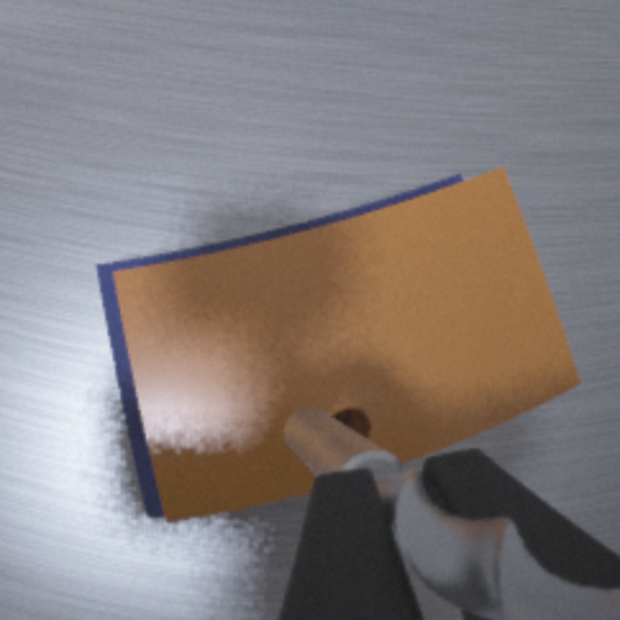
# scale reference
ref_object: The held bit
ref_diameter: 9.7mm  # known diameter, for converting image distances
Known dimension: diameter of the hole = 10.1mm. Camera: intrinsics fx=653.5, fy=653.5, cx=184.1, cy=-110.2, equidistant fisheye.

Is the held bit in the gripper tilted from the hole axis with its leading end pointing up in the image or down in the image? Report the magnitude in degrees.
up, 4.7 degrees

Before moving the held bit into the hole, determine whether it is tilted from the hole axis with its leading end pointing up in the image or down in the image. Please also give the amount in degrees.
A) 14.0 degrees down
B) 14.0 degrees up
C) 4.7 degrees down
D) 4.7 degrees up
D

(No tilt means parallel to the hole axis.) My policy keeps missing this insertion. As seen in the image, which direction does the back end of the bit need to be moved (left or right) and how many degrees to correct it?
Left, 3.1 degrees

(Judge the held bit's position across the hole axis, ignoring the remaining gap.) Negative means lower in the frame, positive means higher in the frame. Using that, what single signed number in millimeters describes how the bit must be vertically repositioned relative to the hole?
-3.2 mm

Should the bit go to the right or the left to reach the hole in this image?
The right
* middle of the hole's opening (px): (349, 429)
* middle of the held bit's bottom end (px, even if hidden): (307, 429)
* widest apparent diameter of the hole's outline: 46 px
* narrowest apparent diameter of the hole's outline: 40 px
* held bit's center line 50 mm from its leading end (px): (384, 492)
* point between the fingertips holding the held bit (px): (395, 476)
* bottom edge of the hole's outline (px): (350, 449)
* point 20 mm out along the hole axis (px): (370, 439)
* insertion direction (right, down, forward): [0.03, 0.65, 0.76]
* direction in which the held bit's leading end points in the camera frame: [-0.02, 0.58, 0.81]

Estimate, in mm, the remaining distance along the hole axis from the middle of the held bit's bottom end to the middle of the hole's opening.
Unclear from nearly end-on: roughly 13 to 30 mm. A side view would settle it.
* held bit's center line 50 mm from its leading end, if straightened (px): (363, 467)
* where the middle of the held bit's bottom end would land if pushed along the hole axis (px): (296, 421)
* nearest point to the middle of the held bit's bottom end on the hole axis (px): (366, 437)
